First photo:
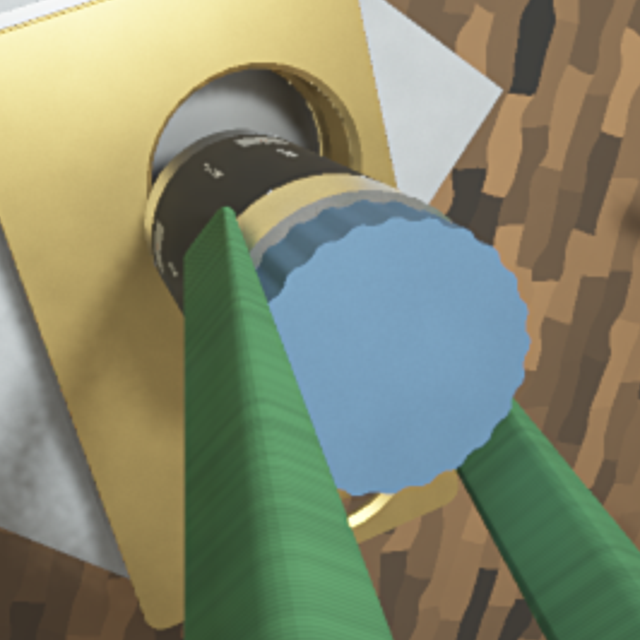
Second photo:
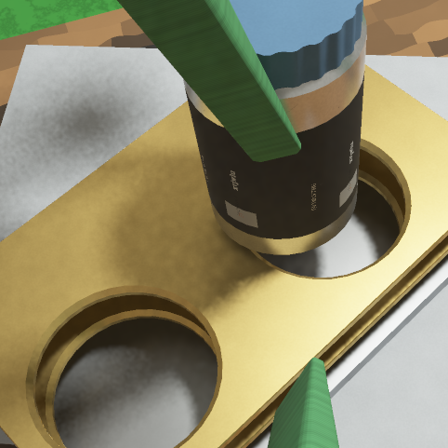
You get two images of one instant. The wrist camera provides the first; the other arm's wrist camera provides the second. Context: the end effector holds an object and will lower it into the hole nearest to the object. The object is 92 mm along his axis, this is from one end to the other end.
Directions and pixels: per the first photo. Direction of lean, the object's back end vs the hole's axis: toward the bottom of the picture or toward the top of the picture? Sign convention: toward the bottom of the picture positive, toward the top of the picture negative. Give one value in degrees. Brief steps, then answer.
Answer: Leading end at [234, 219]
50 mm back along its center line: [300, 278]
If it were straight, that would be at [310, 280]
The difference has a component of 2.9 px toward the top of the picture
At about 3.93 px/mm, that's 2.9 / 3.93 = 0.7 mm
Its back end leans asin(0.7 / 50) = 1° that way, so its leading end points toward the bottom of the picture
Answer: -1
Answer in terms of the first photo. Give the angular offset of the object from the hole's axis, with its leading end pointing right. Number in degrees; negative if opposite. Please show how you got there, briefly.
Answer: Leading end at [234, 219]
50 mm back along its center line: [300, 278]
If it were straight, that would be at [310, 280]
The difference has a component of 10.8 px left
At about 3.87 px/mm, that's 10.8 / 3.87 = 2.8 mm
Its back end leans asin(2.8 / 50) = 3° that way, so its leading end points right
Answer: +3
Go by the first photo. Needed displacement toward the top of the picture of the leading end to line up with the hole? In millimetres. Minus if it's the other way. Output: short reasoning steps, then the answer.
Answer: Leading end at [234, 219], hole at [257, 177]
Gap along the axis ≈ 1.7 mm
Pushed straight in, it lands at [232, 217]
Its miss has a component of 39.4 px toward the bottom of the picture
Scale that way ≈ 3.11 px/mm
Offset = 39.4 / 3.11 = 12.7 mm
Answer: +12.7
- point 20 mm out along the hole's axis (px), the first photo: [285, 193]
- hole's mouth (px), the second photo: [321, 201]
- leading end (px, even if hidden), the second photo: [284, 197]
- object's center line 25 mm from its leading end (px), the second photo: [280, 153]
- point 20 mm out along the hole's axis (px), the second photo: [321, 169]
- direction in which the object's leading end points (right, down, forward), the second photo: [0.05, 0.46, 0.88]
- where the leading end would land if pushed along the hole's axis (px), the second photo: [284, 200]
